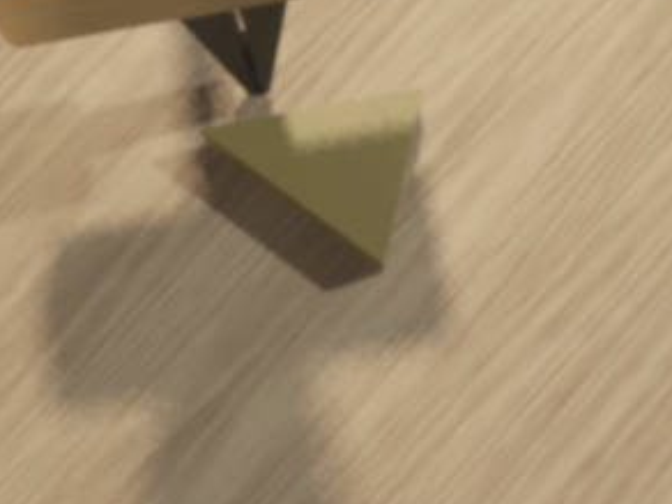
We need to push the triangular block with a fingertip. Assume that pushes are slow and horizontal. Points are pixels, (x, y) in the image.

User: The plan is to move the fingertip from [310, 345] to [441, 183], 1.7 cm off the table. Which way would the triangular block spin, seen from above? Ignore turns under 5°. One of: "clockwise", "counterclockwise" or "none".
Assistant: counterclockwise
